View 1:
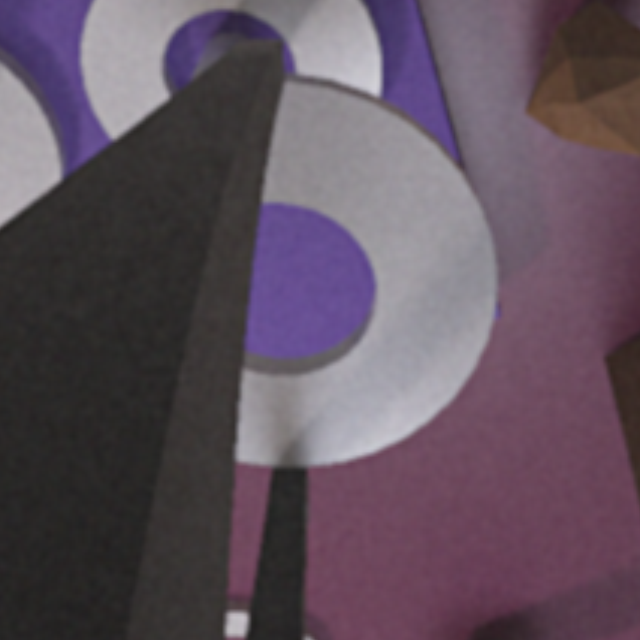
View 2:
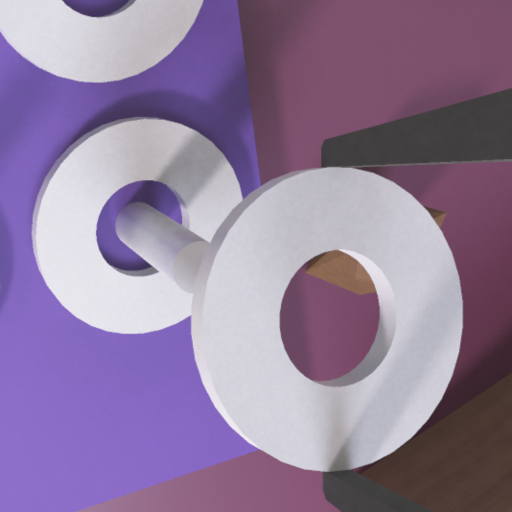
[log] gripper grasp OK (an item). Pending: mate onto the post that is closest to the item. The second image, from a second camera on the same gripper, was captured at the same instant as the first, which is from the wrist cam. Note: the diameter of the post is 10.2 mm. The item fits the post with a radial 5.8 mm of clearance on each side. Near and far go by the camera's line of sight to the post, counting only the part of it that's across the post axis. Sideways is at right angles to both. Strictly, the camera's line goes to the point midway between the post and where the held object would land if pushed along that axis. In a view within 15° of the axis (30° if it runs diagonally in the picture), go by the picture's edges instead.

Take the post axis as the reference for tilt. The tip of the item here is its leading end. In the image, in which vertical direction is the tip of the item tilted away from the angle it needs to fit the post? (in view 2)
Down
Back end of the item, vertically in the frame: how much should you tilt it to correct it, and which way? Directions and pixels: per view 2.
11°, down
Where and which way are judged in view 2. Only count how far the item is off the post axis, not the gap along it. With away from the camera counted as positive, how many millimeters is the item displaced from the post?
11.8 mm
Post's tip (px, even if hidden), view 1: (199, 167)
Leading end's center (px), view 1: (281, 276)
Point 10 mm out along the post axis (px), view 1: (187, 209)
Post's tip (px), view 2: (198, 267)
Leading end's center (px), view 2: (323, 314)
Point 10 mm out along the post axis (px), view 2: (222, 284)
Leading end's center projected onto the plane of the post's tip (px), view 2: (259, 274)
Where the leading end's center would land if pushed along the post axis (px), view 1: (295, 175)
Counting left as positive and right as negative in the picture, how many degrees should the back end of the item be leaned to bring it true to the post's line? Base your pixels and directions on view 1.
-2°
